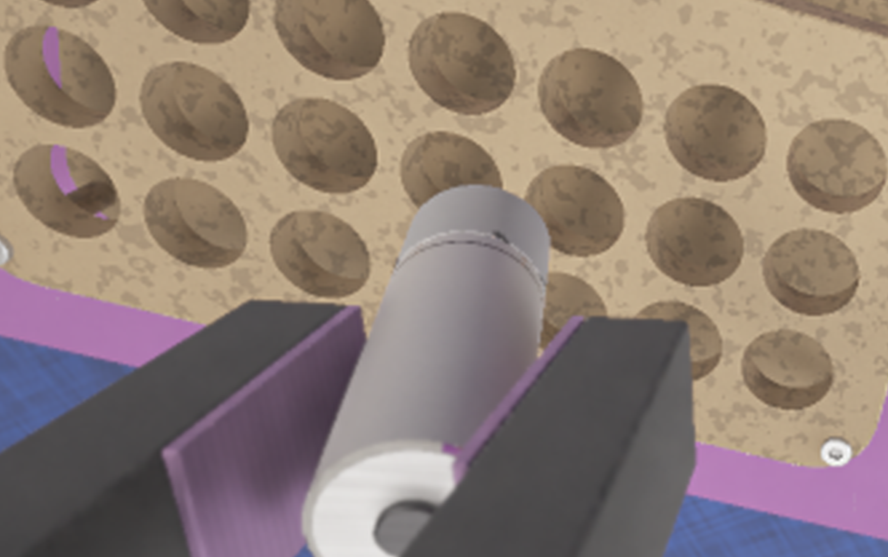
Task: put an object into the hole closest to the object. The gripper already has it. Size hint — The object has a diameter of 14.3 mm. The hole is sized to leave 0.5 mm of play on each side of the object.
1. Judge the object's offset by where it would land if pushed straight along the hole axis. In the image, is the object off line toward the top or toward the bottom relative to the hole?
Toward the bottom

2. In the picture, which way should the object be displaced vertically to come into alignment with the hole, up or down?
Up

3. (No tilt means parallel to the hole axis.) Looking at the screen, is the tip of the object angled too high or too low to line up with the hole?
Too high

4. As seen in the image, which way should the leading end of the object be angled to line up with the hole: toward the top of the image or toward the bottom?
bottom

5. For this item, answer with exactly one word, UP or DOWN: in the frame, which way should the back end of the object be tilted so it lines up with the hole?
UP

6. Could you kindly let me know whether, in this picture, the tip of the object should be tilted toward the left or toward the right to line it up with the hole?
The tip should be tilted toward the right.

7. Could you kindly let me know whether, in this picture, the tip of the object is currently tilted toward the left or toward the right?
The tip is tilted toward the left.

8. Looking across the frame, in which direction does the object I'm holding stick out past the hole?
To the right.

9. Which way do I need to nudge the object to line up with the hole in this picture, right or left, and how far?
Left, 2.4 mm

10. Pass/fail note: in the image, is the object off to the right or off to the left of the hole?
Off to the right
